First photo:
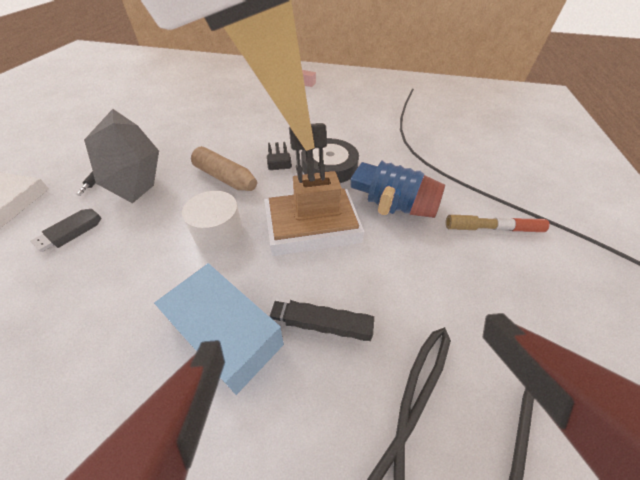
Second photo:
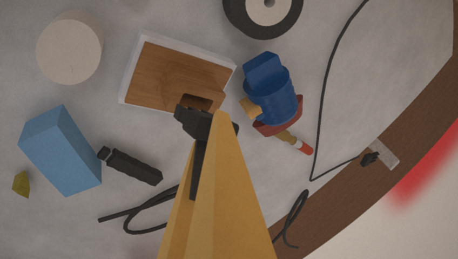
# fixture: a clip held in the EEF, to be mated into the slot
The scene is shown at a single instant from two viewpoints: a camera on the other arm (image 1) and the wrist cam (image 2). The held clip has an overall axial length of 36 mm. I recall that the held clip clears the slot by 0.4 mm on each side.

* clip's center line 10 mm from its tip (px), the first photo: (310, 165)
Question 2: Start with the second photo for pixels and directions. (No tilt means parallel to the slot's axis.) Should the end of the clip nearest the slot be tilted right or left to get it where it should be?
right
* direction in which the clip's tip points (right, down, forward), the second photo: [-0.49, -0.29, 0.82]
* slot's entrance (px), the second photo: (196, 102)
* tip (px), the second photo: (188, 113)
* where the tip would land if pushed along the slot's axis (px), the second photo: (186, 107)
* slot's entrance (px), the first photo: (316, 182)
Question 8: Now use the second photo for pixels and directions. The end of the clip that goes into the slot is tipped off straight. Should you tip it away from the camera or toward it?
toward
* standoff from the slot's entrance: 6.3 mm
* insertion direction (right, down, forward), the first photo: [-0.02, 0.64, 0.77]
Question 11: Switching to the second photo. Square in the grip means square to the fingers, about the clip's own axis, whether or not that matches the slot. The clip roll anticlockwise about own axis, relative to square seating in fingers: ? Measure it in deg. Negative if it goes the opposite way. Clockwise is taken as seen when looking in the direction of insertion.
-3
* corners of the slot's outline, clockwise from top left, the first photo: (301, 180), (328, 177), (331, 184), (303, 187)
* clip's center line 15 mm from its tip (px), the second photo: (199, 120)
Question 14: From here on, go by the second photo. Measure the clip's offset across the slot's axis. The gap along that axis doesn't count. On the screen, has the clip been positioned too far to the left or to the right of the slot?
It has been positioned too far to the left.
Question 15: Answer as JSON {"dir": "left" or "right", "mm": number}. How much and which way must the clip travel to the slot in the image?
{"dir": "right", "mm": 6.4}
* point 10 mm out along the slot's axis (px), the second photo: (201, 112)
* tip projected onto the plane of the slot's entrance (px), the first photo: (311, 186)
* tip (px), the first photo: (311, 179)
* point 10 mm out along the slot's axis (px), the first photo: (316, 170)
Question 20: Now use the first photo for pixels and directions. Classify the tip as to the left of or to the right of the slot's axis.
left
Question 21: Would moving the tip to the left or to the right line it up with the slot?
right
